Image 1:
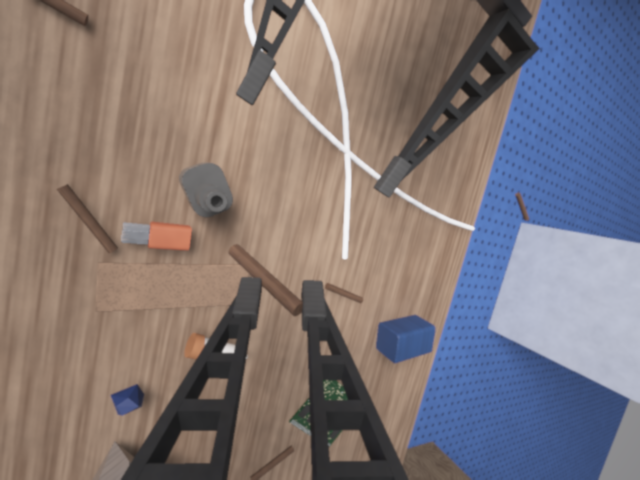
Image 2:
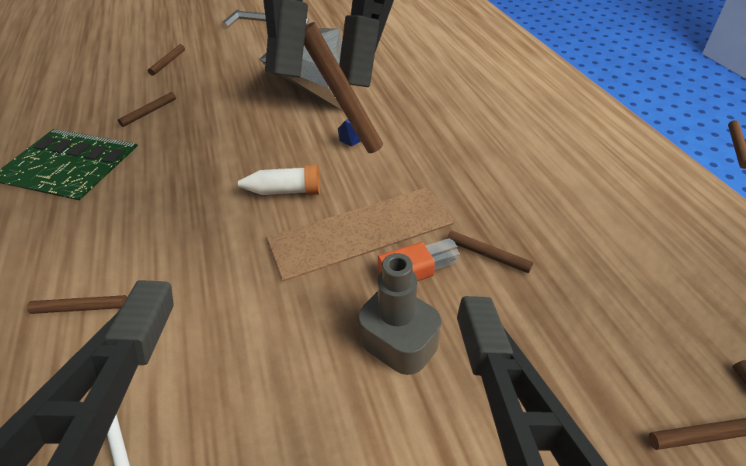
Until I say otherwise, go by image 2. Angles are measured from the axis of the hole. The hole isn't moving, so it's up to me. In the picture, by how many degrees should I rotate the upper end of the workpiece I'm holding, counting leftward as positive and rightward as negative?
-25°
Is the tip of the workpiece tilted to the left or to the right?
The tip is tilted to the right.
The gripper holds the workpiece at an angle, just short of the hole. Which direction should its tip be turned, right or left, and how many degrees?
Left, 25 degrees
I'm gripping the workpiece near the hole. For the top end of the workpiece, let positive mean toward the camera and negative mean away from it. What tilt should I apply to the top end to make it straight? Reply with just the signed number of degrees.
7
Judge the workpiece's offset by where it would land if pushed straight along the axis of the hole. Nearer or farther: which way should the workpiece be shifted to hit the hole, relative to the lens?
Nearer
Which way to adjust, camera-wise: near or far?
Near.
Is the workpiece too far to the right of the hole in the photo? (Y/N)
N
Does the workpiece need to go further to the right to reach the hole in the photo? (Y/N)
Y
